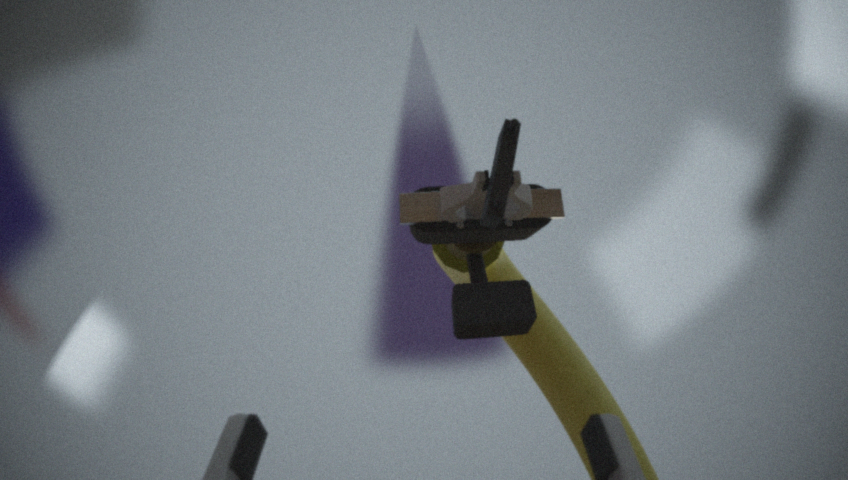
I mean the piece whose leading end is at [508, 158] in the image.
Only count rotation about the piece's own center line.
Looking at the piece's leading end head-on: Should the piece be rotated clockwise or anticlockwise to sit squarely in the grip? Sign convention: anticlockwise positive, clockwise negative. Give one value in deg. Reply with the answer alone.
17

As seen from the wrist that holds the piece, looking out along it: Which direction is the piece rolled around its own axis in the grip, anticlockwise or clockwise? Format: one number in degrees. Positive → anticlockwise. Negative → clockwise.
17

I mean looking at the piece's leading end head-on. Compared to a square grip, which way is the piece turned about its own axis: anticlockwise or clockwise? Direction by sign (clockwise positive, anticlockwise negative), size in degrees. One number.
17
